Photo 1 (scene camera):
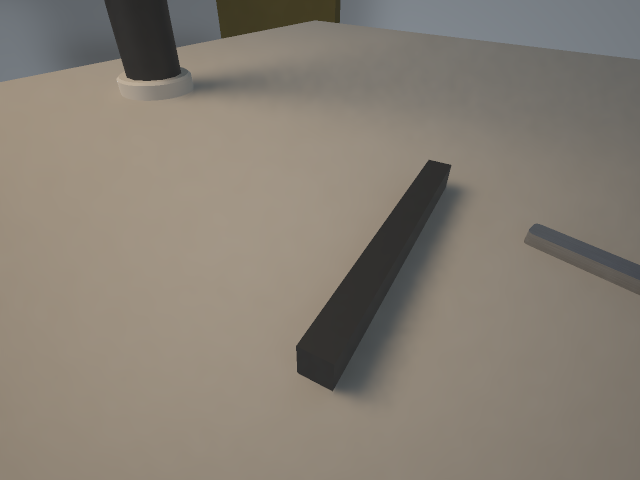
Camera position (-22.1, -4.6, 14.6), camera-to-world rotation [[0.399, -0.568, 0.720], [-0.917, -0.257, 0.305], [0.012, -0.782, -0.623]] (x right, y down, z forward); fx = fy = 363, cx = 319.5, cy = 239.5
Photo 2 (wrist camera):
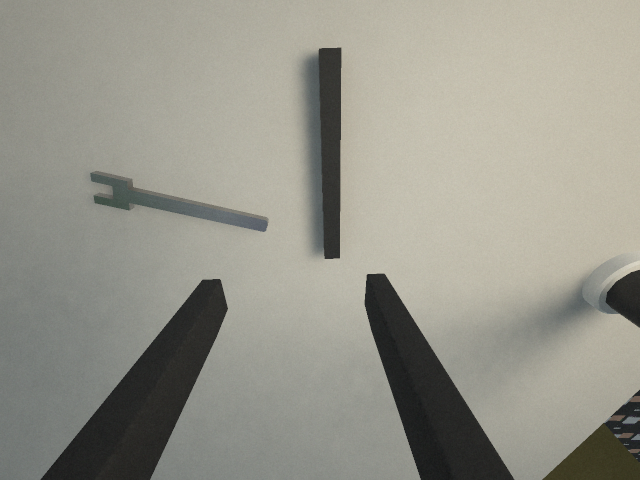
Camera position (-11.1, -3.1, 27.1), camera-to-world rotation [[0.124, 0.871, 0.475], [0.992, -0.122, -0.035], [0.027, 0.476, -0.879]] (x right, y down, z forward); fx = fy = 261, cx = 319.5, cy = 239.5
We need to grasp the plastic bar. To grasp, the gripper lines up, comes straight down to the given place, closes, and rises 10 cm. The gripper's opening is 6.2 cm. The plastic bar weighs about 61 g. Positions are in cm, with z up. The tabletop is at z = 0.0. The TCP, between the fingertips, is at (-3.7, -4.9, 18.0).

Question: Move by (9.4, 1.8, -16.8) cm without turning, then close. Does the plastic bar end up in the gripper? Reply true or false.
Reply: true

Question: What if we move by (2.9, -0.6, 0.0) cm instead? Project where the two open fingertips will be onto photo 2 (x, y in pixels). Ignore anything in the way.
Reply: (230, 342) and (356, 337)

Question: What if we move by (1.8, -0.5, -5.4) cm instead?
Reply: (249, 262) and (344, 259)
